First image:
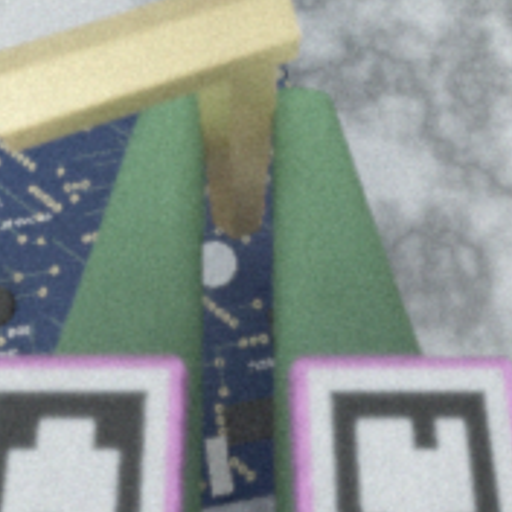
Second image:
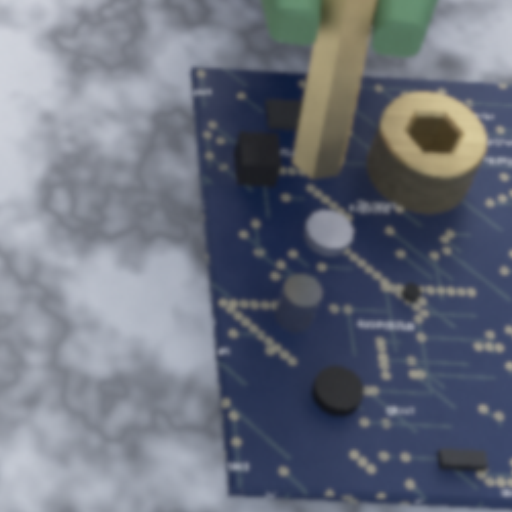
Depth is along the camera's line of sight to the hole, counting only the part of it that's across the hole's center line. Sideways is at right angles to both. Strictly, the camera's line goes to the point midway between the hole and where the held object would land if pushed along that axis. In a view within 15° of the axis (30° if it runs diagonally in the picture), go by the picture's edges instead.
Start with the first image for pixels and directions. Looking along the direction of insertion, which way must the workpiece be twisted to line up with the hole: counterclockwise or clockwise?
clockwise
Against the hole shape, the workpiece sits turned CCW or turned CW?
CCW
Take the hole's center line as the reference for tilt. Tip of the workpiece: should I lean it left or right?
Right.
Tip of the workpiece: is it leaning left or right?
Left.
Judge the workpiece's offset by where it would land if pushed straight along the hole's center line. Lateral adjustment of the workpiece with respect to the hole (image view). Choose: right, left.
Left
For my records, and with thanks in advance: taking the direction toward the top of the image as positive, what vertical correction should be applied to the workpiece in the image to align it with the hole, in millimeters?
-21.1 mm
